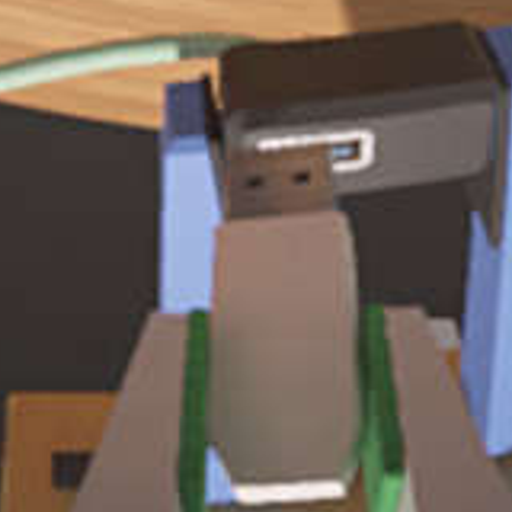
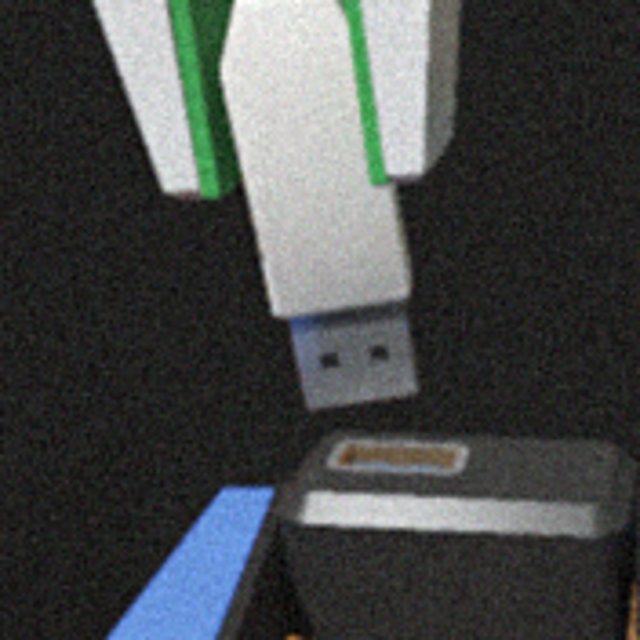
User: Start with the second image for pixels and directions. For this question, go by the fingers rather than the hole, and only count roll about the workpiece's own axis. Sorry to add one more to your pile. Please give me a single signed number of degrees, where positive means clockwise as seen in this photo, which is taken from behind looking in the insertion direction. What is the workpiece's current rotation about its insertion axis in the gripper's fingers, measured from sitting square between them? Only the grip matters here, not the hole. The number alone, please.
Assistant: -11
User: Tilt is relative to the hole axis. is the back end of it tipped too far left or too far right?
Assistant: left
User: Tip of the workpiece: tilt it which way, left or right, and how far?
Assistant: 8° to the left
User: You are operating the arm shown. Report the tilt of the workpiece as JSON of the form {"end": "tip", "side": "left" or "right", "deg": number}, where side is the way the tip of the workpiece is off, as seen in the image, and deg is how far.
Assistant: {"end": "tip", "side": "right", "deg": 8}
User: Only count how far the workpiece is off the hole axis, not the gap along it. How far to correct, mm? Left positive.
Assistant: -3.4 mm
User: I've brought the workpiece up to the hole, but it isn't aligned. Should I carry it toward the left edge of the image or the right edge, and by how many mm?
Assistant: The right edge, 3.4 mm
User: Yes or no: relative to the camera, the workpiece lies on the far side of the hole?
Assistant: Yes
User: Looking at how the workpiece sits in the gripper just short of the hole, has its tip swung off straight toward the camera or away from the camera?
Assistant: Its tip has swung 6° away from the camera.
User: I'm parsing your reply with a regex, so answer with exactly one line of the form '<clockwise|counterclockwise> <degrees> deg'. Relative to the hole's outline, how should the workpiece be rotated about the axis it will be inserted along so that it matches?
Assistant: clockwise 11 deg
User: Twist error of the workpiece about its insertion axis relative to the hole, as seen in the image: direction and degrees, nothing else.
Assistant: counterclockwise 11°
